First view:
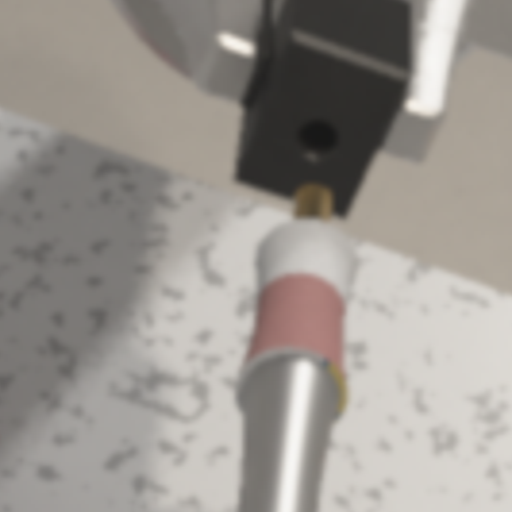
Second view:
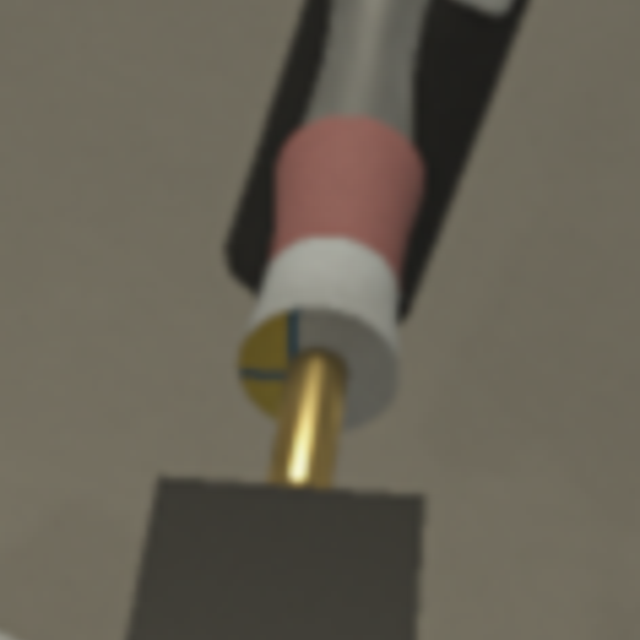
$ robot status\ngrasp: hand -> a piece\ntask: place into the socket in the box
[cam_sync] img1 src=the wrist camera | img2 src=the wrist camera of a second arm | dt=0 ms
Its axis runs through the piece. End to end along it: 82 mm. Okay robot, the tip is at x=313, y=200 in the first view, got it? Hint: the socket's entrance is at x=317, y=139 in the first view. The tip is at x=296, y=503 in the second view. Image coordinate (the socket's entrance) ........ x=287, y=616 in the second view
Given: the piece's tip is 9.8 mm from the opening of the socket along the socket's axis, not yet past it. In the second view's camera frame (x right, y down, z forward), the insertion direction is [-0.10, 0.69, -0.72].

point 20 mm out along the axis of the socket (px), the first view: x=311, y=244
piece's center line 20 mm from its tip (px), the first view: x=300, y=314
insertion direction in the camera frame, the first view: [0.08, -0.70, 0.71]
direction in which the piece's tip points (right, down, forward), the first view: [0.11, -0.70, 0.71]
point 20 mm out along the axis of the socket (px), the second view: x=318, y=369
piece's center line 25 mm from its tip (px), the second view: x=340, y=239
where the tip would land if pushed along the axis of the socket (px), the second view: x=280, y=632
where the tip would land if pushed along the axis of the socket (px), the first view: x=316, y=151
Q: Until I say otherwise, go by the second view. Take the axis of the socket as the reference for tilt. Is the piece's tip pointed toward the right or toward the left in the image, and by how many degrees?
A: Toward the left, 1.6°
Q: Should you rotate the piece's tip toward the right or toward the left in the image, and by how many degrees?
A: Toward the right, 1.6°
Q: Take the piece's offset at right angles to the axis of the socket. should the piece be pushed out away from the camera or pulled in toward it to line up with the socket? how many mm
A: pulled in toward the camera, 1.3 mm
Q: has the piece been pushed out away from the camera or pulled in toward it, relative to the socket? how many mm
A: pushed out away from the camera, 1.3 mm
